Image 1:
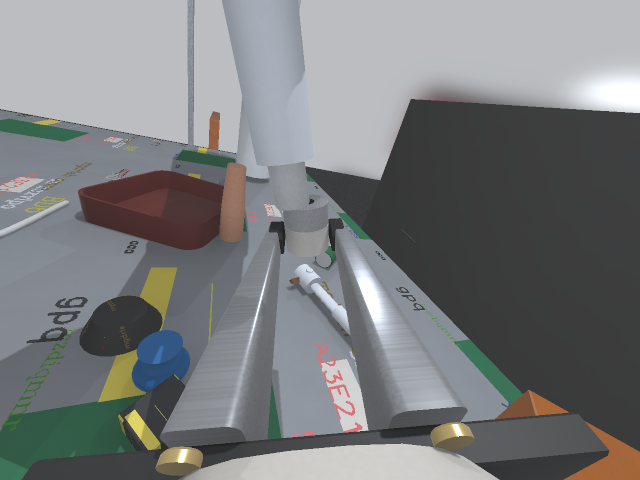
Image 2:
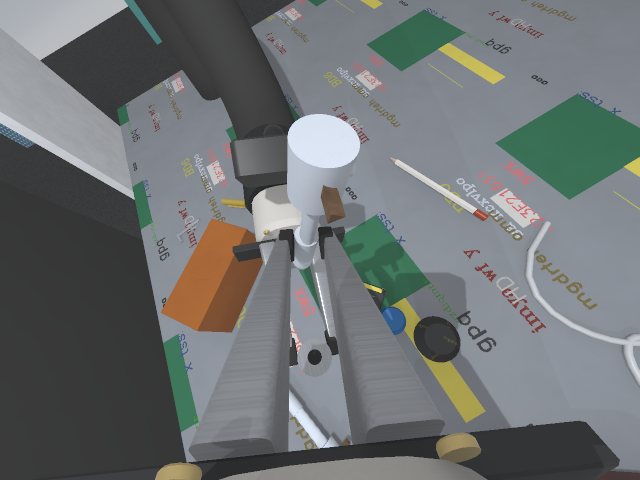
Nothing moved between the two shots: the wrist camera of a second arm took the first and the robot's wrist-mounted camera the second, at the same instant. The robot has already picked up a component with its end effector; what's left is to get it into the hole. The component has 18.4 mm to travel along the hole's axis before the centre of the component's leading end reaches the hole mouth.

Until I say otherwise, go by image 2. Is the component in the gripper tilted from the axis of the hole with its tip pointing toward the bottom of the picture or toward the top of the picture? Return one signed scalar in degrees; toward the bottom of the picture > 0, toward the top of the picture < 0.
-1

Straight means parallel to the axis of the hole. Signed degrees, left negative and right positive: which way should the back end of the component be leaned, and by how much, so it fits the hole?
-4°

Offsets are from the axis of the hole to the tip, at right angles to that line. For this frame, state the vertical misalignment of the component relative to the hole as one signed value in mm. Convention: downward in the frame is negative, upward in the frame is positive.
+53.6 mm

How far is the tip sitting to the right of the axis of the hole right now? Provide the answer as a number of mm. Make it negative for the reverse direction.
-9.4
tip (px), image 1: (292, 204)
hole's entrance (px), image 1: (305, 201)
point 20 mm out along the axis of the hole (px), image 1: (302, 156)
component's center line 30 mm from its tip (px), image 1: (265, 32)
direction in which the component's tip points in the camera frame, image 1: [0.10, 0.88, 0.46]
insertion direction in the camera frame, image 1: [0.03, 0.87, 0.49]
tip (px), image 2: (301, 264)
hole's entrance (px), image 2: (314, 357)
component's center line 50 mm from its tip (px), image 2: (308, 228)
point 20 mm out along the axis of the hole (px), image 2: (315, 357)
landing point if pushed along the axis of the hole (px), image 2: (301, 273)
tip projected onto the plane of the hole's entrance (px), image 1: (298, 271)

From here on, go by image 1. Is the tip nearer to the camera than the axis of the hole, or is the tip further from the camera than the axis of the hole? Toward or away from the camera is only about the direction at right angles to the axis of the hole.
nearer

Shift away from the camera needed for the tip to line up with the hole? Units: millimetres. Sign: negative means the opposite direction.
54.2
